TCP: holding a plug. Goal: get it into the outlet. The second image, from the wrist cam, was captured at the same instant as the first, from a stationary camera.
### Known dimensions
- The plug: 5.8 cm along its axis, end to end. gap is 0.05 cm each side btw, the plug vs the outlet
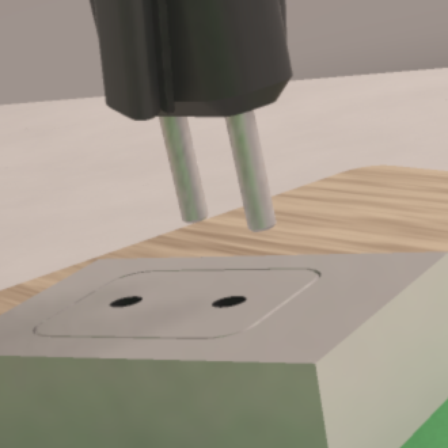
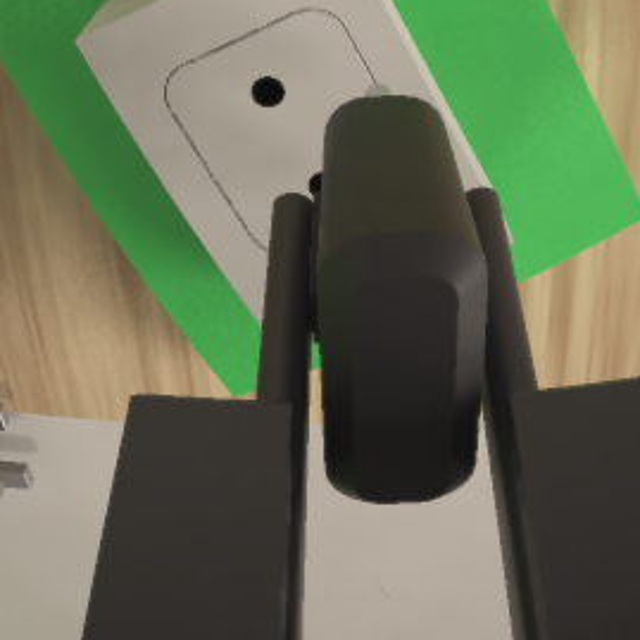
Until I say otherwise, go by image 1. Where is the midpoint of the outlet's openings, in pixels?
[176, 301]
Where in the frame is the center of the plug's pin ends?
[228, 224]
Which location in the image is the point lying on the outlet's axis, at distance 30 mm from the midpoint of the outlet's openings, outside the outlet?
[138, 104]
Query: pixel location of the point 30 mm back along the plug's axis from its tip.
[185, 26]
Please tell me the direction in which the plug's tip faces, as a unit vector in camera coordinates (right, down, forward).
[0.22, 0.89, 0.41]
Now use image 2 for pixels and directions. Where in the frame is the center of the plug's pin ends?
[379, 153]
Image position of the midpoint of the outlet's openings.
[296, 140]
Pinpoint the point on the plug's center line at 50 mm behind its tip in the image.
[399, 353]
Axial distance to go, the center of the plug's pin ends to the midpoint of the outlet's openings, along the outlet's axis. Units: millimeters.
8.5 mm
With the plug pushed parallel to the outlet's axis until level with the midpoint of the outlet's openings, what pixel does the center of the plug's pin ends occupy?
[375, 130]
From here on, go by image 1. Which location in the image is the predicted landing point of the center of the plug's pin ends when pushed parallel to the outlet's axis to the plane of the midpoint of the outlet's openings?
[237, 276]
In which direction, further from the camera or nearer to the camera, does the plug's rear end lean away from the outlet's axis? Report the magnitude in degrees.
Further, 1 degree
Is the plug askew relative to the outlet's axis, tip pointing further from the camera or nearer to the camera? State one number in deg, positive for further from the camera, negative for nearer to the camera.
-1
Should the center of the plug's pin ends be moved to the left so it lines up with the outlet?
Yes
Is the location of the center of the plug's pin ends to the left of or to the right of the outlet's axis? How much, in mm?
Right, 10.1 mm
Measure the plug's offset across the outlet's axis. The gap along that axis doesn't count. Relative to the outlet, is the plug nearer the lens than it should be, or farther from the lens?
Farther
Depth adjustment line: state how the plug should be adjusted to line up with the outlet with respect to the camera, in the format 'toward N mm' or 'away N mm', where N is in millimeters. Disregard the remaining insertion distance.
toward 7.6 mm
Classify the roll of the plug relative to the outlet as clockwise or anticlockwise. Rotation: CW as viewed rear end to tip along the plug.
Clockwise
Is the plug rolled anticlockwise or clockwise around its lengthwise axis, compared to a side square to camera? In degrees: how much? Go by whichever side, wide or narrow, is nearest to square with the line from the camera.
Anticlockwise, 31 degrees
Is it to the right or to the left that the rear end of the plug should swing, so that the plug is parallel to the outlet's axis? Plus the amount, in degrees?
Right, 2 degrees
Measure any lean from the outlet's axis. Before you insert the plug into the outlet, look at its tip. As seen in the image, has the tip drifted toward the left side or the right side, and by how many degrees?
The right side, 2 degrees
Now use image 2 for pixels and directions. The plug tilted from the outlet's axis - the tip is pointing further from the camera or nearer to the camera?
Further
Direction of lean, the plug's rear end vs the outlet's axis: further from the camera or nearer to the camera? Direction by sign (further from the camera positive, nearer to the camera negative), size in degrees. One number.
-2
